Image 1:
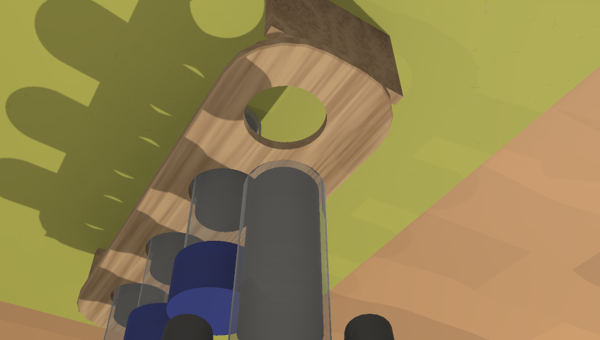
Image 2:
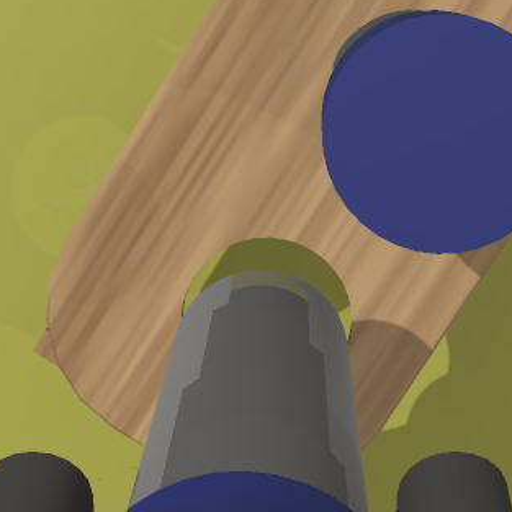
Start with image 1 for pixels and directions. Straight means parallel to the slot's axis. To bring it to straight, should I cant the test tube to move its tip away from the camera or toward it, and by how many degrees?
Tip toward the camera, 2.9°

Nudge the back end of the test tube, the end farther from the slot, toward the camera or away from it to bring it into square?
Away from it

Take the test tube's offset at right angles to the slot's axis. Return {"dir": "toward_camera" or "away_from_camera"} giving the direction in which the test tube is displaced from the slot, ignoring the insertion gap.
{"dir": "away_from_camera"}

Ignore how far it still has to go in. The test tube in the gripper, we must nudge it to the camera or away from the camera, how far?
To the camera, 2.2 mm.
